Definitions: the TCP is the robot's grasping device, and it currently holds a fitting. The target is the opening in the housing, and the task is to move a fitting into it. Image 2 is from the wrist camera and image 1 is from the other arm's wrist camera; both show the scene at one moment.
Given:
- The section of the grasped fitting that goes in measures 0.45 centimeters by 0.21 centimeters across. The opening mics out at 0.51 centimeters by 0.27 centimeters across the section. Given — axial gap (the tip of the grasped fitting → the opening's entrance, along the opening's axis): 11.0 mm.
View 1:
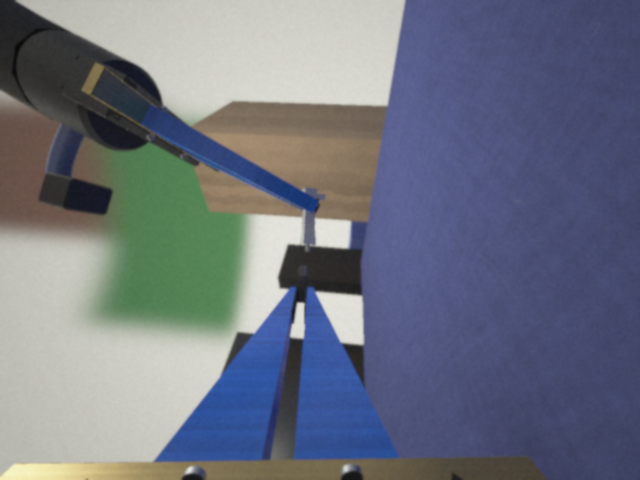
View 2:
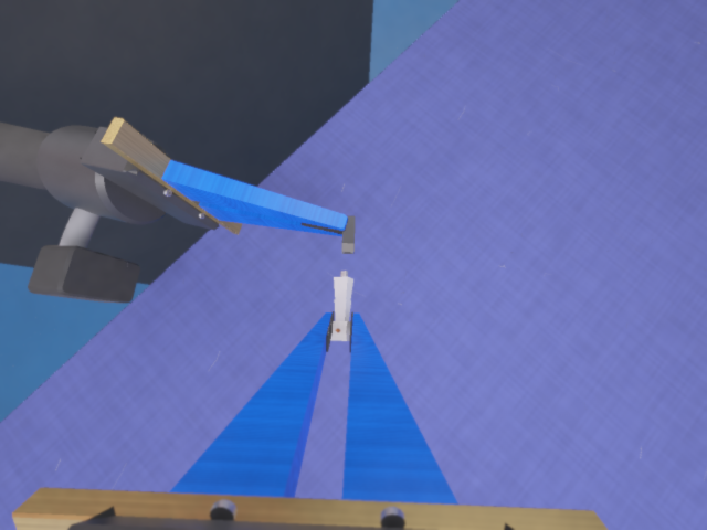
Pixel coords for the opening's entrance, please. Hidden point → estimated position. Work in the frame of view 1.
(303, 267)

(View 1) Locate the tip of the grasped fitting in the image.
(307, 251)

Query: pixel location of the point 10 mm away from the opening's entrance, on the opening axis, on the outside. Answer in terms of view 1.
(303, 252)

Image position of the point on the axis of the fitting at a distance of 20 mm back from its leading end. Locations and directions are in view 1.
(308, 221)

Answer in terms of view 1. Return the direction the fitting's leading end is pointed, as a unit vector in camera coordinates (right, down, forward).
[-0.02, 1.00, -0.02]

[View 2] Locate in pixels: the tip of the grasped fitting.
(344, 271)

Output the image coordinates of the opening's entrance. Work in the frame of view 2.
(348, 252)

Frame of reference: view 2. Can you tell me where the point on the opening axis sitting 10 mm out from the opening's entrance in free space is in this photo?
(347, 268)

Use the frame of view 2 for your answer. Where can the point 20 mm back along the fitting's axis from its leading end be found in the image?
(342, 303)

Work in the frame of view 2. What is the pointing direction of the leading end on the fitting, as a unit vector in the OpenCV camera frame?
[0.03, -0.97, 0.23]

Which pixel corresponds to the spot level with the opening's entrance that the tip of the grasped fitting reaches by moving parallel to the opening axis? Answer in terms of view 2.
(344, 254)

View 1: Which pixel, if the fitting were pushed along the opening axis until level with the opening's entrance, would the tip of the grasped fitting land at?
(307, 267)

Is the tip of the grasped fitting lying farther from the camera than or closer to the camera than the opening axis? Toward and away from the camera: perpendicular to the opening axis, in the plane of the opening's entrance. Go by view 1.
Closer

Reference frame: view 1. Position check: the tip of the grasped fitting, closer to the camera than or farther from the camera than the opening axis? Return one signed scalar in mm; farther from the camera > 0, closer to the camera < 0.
-2.6

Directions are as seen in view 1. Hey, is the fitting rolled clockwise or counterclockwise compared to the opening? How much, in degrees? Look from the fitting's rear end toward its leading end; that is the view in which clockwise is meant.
Hard to tell from this view: somewhere between 5° counterclockwise and 41° counterclockwise. A closer look or another angle would help.
